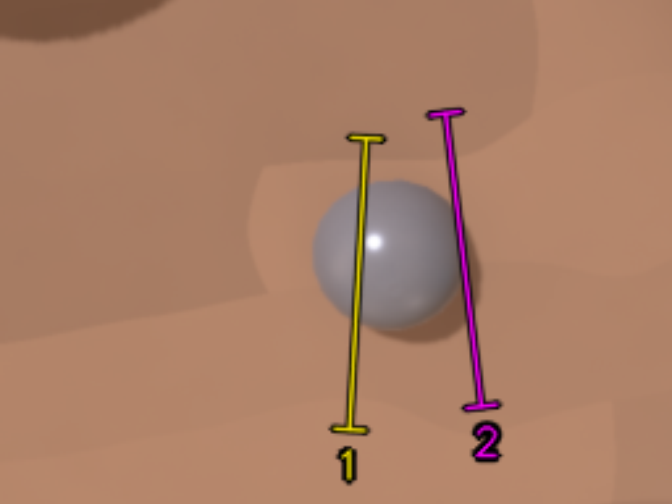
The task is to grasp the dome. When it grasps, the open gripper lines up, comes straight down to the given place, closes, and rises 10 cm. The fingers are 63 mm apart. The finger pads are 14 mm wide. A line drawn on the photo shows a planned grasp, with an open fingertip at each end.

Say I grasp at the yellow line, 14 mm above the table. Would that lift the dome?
No.
